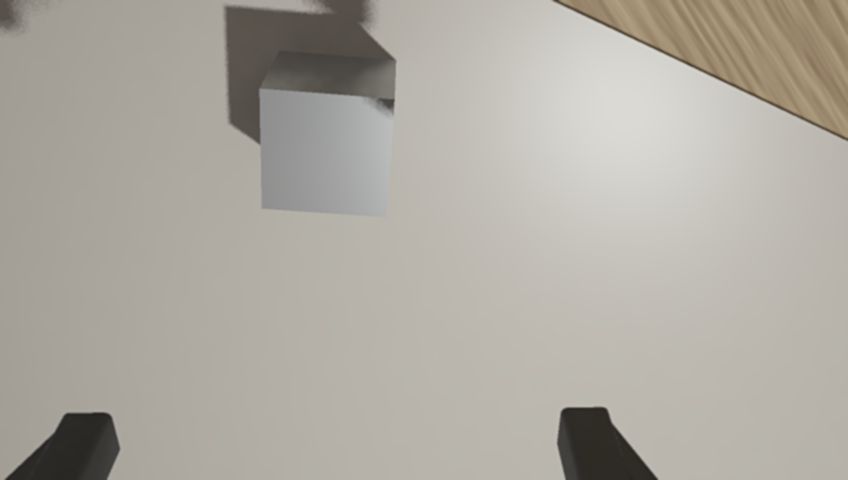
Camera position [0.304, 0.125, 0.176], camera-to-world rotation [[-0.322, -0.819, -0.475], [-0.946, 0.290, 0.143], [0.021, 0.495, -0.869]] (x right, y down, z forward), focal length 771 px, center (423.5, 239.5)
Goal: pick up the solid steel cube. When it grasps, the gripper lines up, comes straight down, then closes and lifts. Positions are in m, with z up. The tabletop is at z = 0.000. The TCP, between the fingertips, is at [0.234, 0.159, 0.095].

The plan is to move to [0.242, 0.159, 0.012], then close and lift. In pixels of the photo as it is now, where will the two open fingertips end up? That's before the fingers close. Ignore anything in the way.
[220, 150] and [491, 148]

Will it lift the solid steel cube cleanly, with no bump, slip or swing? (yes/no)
yes
